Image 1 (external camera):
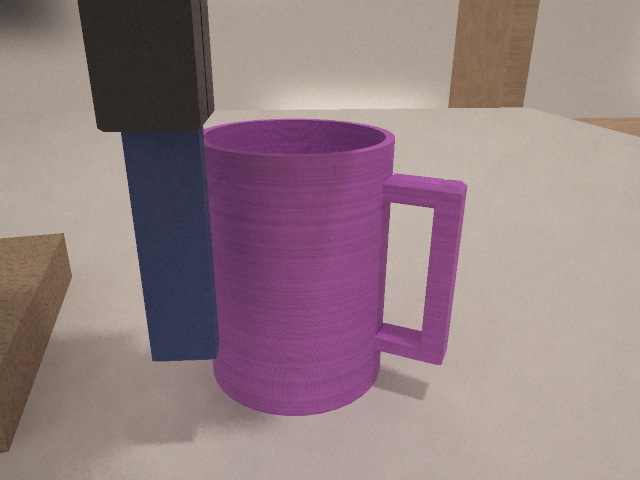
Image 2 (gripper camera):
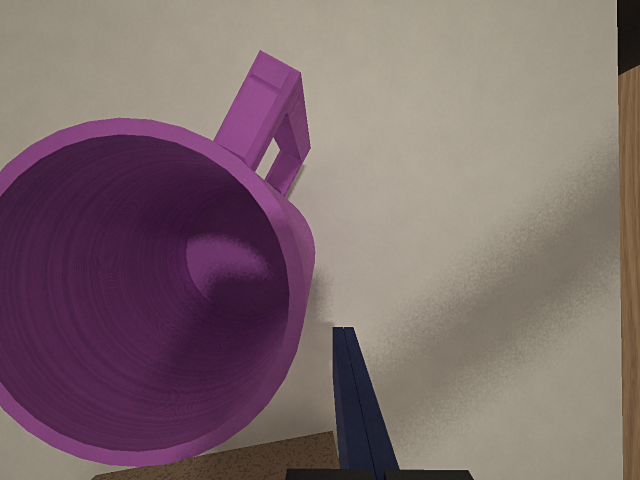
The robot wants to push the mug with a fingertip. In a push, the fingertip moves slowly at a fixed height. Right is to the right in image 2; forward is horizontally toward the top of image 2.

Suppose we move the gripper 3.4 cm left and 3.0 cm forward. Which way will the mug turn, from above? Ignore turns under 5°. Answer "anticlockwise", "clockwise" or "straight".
straight

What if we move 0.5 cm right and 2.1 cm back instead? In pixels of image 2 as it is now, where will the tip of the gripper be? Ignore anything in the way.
(354, 395)

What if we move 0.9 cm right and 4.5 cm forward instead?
(364, 248)

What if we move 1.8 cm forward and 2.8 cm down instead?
(338, 294)

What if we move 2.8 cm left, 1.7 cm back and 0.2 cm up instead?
(280, 389)

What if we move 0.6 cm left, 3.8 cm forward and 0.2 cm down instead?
(328, 263)

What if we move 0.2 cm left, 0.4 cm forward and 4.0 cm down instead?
(334, 313)

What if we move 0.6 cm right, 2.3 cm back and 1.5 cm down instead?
(352, 380)

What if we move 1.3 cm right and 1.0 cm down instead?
(367, 340)
